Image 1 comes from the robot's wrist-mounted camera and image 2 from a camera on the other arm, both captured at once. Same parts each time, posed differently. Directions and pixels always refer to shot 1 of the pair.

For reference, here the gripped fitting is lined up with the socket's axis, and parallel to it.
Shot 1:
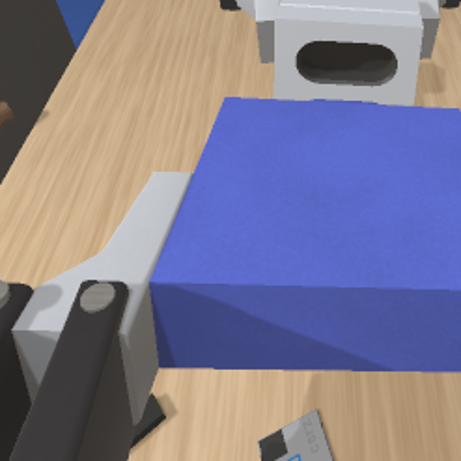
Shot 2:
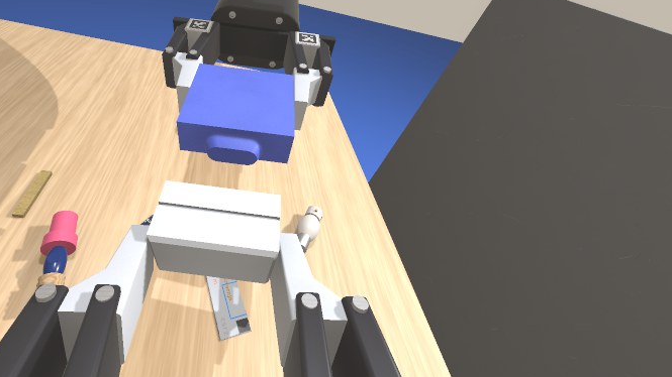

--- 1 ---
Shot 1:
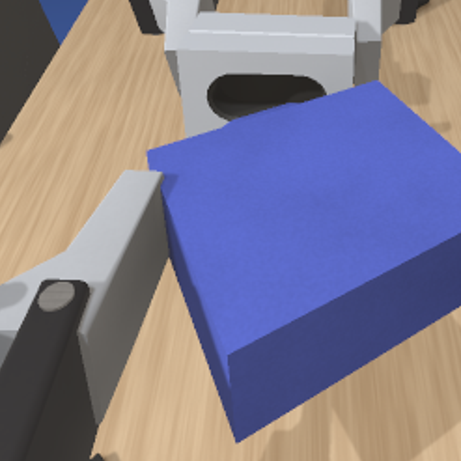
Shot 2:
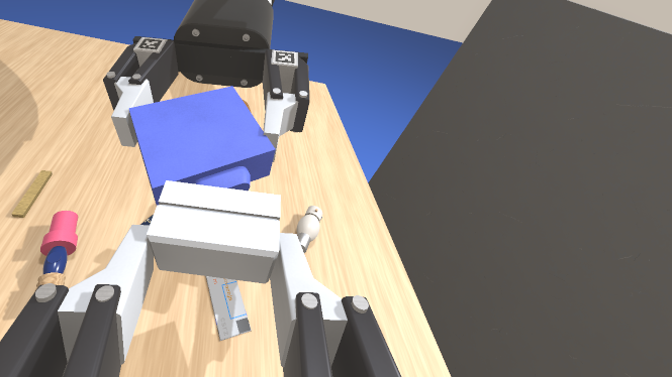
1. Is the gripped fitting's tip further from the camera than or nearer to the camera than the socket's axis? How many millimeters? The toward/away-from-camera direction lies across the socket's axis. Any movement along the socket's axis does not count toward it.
Further, 3.6 mm

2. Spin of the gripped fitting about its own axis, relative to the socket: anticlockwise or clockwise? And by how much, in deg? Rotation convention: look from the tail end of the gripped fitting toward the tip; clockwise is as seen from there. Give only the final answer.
Anticlockwise, 1 degree

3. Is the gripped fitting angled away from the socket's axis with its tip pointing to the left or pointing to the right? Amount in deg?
Left, 30 degrees

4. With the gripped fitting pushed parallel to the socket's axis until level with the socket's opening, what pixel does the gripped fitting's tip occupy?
(268, 110)

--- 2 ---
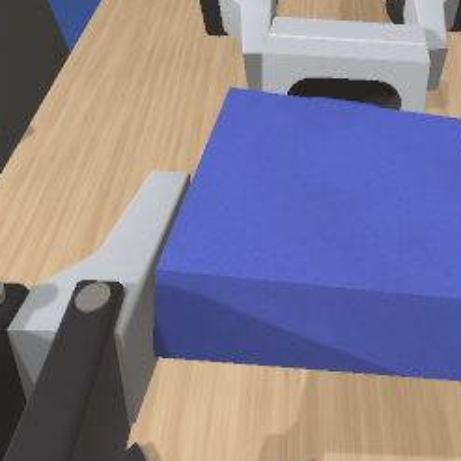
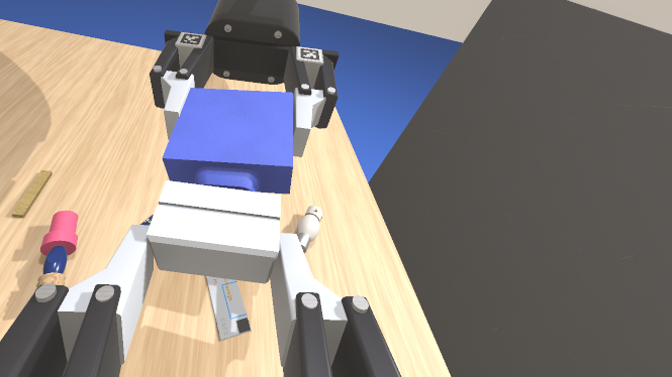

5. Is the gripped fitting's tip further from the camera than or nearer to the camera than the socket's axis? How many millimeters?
0.0 mm

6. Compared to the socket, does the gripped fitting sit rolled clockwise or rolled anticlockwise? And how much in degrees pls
Clockwise, 6 degrees

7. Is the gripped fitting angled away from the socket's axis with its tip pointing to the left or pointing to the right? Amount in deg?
0 degrees

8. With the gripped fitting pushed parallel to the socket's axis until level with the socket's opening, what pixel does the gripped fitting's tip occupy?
(344, 102)

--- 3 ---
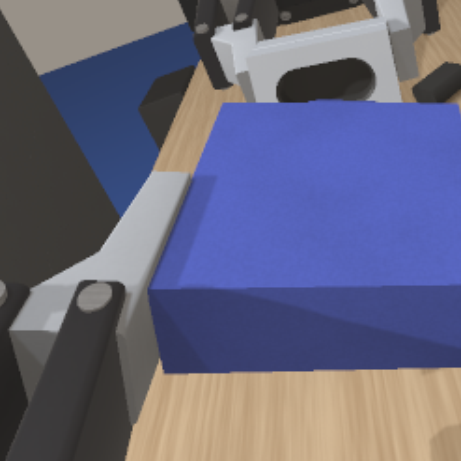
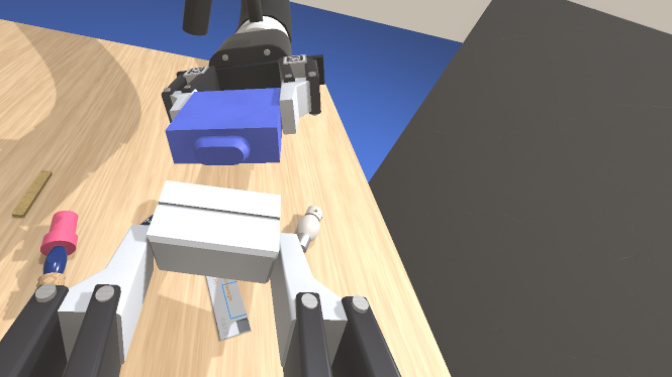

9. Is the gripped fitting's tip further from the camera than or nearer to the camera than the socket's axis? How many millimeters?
Nearer, 1.4 mm

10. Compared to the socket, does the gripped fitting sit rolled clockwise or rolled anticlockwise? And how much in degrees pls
Clockwise, 12 degrees

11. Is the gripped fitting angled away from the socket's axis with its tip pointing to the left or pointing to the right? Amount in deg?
Left, 2 degrees

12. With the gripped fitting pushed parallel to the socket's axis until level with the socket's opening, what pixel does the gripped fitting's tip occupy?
(346, 85)

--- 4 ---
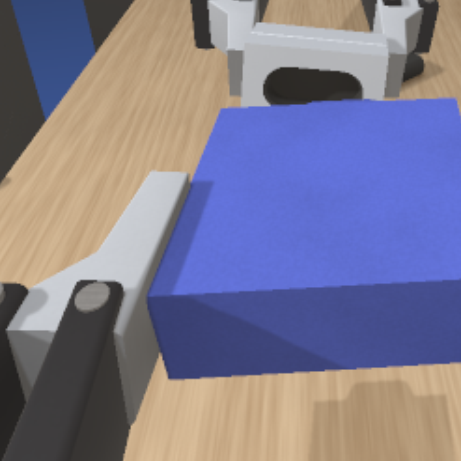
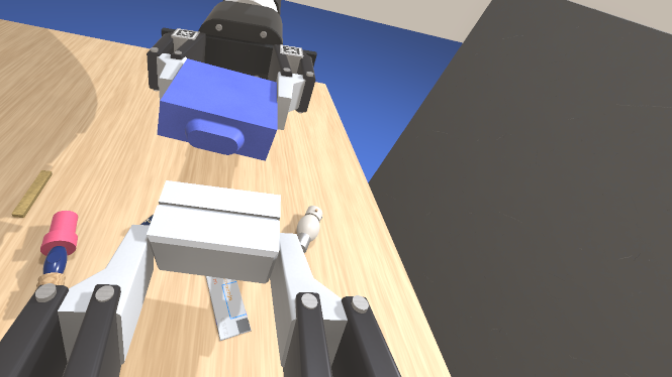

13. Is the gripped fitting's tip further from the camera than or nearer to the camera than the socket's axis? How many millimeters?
Nearer, 6.9 mm

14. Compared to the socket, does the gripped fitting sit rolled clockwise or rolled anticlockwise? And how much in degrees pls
Anticlockwise, 9 degrees

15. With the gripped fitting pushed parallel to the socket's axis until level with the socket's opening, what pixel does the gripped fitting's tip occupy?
(346, 75)
